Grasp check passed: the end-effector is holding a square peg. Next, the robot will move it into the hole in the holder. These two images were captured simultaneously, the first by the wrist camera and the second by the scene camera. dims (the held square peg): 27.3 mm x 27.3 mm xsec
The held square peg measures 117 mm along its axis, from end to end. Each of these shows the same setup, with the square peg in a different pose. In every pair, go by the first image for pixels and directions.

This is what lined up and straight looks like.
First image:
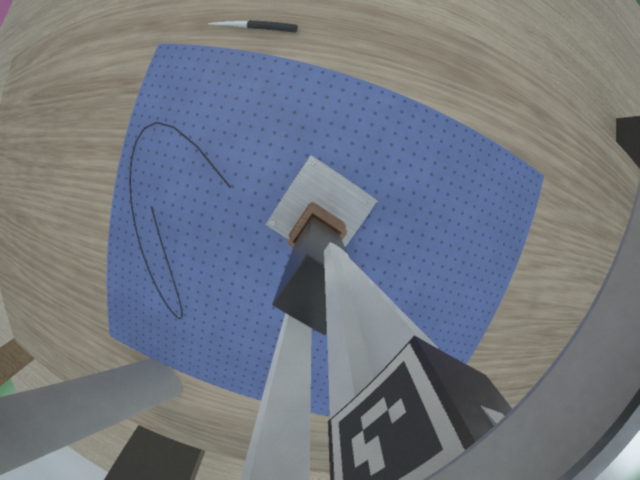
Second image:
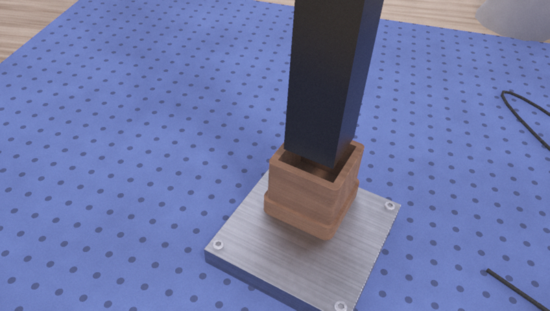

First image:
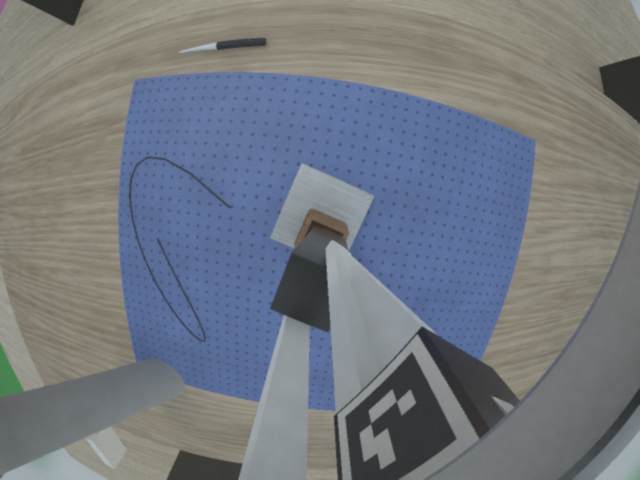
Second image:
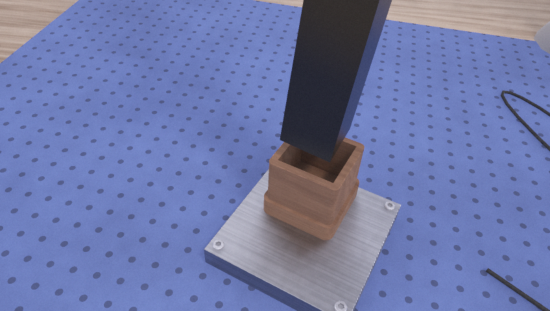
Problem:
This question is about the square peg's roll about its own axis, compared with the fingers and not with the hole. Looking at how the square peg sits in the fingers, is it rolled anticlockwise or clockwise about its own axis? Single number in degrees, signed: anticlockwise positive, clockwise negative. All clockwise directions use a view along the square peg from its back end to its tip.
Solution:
12
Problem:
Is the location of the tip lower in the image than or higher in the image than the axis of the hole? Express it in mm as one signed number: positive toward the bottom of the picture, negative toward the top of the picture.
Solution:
0.9
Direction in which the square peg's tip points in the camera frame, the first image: [0.07, -0.13, 0.99]
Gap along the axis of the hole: 11.5 mm

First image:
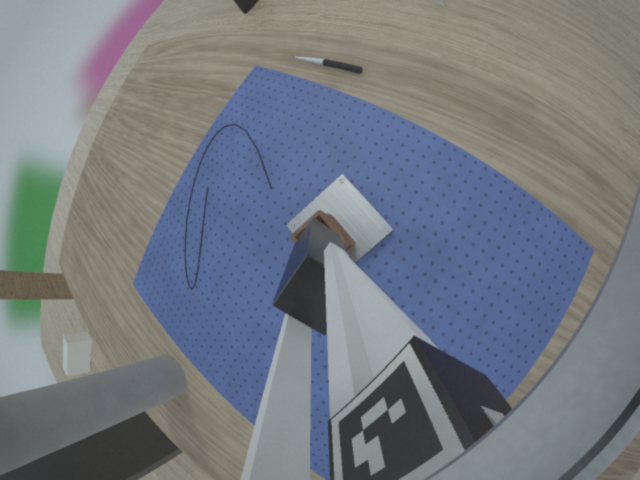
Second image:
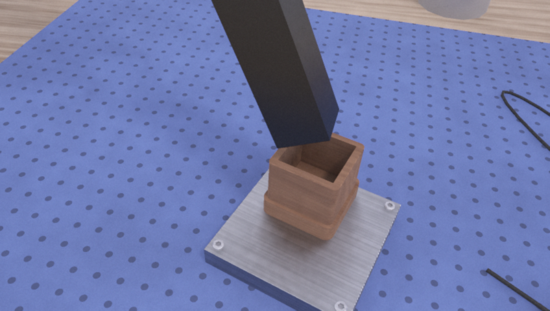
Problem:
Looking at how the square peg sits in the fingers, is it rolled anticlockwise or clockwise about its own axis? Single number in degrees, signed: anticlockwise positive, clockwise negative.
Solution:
0
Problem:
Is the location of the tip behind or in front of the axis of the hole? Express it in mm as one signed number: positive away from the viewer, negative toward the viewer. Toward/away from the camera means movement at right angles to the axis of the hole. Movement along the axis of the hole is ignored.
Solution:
-6.2
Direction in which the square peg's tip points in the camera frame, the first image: [0.00, -0.20, 0.98]
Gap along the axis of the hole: 16.0 mm
